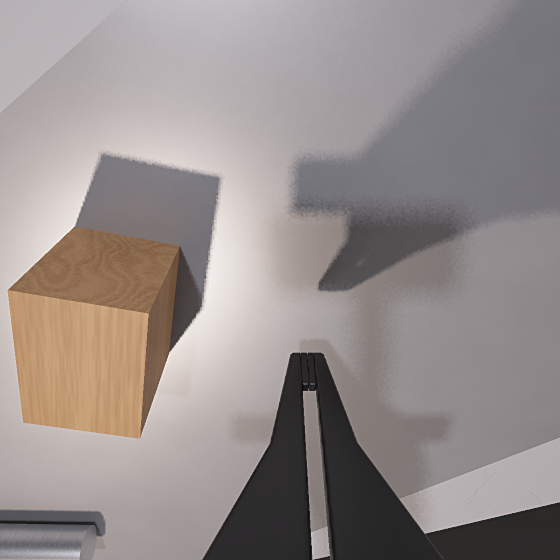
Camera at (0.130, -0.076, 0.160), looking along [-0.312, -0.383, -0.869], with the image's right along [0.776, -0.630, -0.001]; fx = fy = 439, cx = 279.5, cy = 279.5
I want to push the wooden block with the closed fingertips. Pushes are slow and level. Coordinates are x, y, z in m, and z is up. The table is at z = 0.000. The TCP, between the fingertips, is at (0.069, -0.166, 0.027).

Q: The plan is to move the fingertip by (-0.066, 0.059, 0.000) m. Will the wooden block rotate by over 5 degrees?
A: Yes.

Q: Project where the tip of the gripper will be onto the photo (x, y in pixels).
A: (74, 348)

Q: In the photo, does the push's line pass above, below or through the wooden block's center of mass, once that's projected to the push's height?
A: Below it

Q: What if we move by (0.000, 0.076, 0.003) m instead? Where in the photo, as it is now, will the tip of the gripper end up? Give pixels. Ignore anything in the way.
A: (159, 213)

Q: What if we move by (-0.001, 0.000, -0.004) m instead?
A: (305, 349)

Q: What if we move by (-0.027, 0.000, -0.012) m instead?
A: (255, 368)

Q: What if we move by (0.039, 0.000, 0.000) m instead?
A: (392, 302)

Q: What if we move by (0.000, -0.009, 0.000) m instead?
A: (320, 369)

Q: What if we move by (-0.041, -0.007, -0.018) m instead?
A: (242, 383)
